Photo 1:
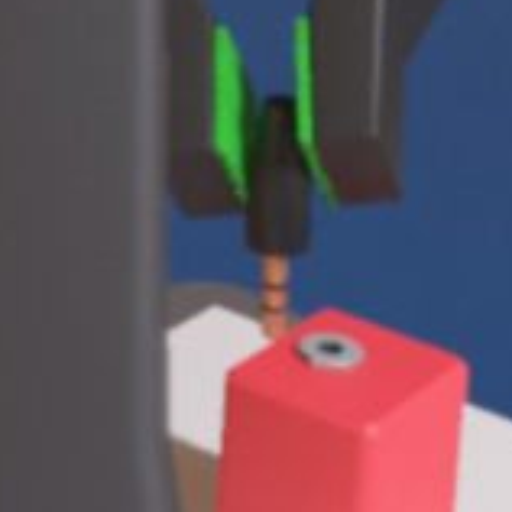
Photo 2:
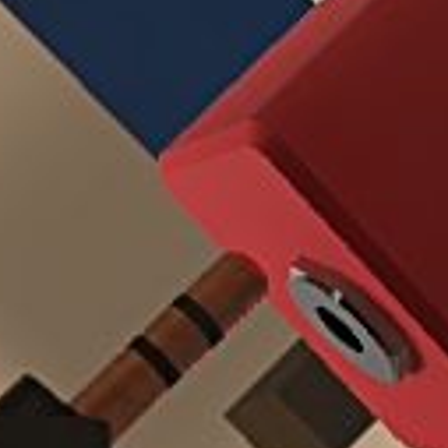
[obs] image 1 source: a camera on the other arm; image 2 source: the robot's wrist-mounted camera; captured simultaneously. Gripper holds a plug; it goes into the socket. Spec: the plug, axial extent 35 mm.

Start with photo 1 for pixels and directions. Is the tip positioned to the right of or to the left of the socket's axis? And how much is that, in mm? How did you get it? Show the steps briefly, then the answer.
Tip at (272, 336), socket at (330, 348)
Gap along the axis ≈ 2.7 mm
Pushed straight in, it lands at (271, 354)
Its miss has a component of 58.8 px to the left
Scale that way ≈ 7.0 px/mm
Offset = 58.8 / 7.0 = 8.4 mm
Answer: left, 8.4 mm
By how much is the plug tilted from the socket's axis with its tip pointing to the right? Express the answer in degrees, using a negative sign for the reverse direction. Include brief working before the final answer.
Tip at (272, 336)
30 mm back along its center line: (281, 136)
If it were straight, that would be at (286, 136)
The difference has a component of 4.5 px to the left
At about 7.13 px/mm, that's 4.5 / 7.13 = 0.6 mm
Its back end leans asin(0.6 / 30) = 1° that way, so its tip points to the right
Answer: 1
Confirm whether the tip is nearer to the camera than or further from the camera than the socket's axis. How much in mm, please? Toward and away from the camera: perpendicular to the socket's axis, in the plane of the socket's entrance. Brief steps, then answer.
Photo 1: tip at (272, 336), socket at (330, 348)
Photo 2: tip at (252, 266), socket at (340, 328)
Let g be the gap along the axis, d the offset away from photo 1's camera, and s the offset to the right in photo 1
s ≈ -8.4 mm
In photo 1 it looks 0.7 mm out along the axis: 0.9 g + 0.44 d + 0.01 s = 0.7
In photo 2 it looks -6.1 mm across the axis (right is positive): 0.96 d + 0.29 s = -6.1
Solving: g = 2.7 mm, d = -3.8 mm
Answer: nearer, 3.8 mm
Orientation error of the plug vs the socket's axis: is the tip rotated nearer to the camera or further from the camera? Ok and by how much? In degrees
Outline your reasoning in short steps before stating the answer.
If it were straight, the plug would be seen about 64° from end-on
It's seen about 64° from end-on
Its back end leans 64 - 64 = 0°
Answer: 0°
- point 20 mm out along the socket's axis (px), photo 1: (340, 216)
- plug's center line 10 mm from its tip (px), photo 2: (130, 384)
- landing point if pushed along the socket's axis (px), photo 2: (284, 235)
